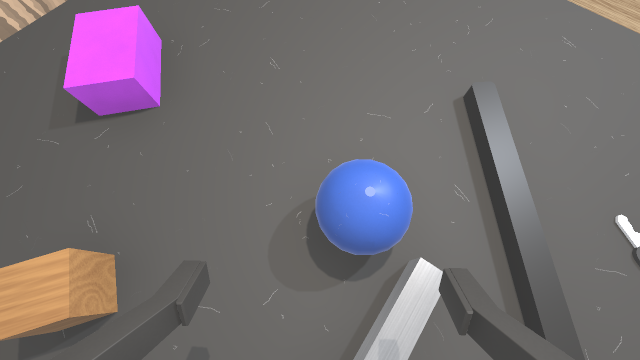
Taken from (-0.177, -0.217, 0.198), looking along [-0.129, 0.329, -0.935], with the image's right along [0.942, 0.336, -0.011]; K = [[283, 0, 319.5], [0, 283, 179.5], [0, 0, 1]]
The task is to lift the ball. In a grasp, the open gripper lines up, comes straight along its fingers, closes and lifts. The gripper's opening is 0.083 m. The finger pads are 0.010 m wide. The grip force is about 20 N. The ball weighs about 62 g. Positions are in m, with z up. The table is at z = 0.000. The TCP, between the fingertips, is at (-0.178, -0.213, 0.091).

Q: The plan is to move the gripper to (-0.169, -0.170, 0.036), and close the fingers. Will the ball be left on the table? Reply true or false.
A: false

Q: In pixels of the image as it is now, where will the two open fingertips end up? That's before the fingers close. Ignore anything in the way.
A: (292, 209) and (434, 213)

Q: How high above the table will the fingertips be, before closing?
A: 0.036 m
